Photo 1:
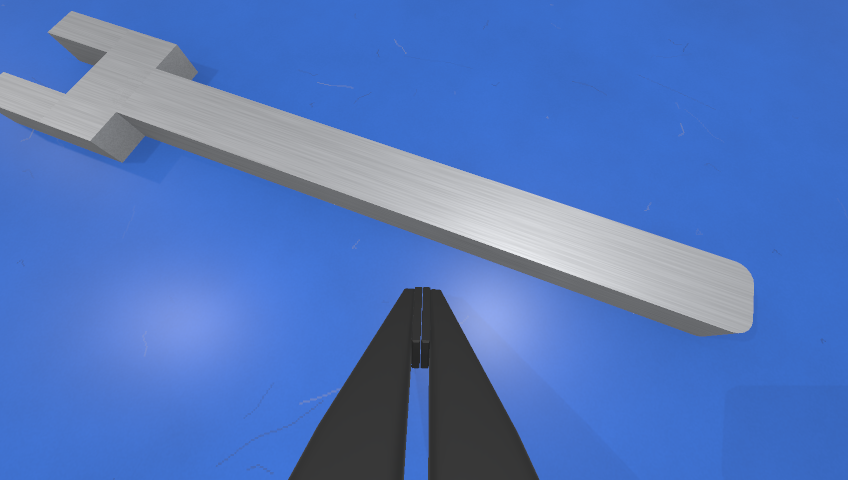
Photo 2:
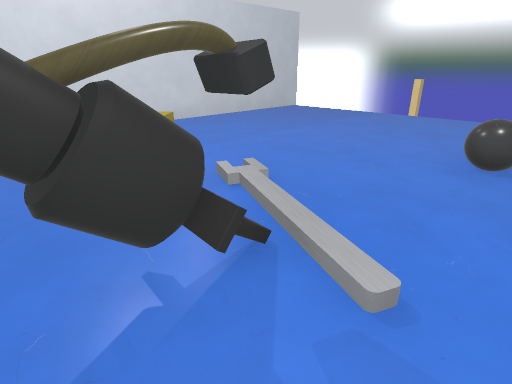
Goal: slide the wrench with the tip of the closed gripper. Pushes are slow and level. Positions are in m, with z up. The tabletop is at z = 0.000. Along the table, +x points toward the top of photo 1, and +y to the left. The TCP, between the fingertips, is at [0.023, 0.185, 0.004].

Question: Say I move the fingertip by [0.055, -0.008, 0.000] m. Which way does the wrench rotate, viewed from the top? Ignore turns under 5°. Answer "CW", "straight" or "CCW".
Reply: CCW

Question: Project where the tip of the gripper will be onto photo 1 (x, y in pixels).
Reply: [443, 161]

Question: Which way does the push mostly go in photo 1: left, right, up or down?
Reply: up
